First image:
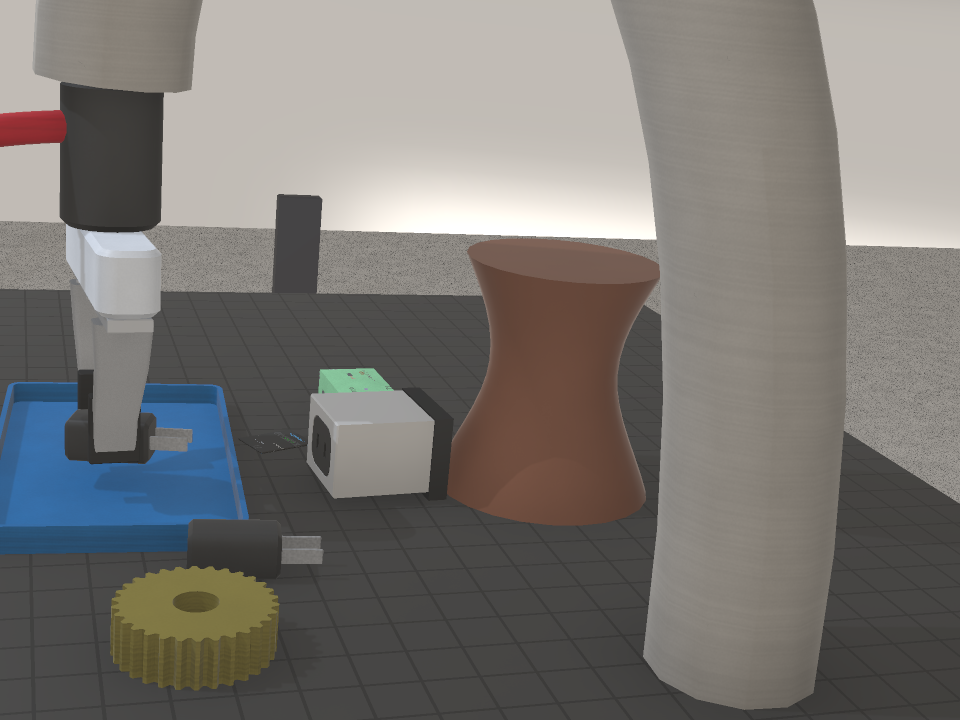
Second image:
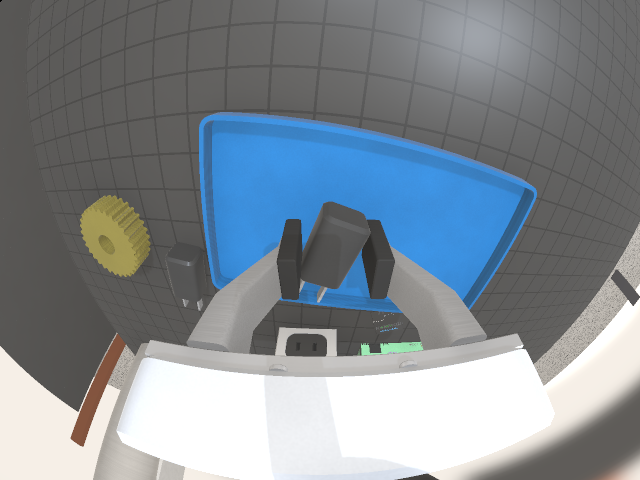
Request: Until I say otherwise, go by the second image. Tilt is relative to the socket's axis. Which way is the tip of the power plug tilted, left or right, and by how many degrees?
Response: Left, 21 degrees

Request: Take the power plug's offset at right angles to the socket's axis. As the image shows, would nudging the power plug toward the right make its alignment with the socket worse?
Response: Yes

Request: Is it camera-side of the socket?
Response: Yes.
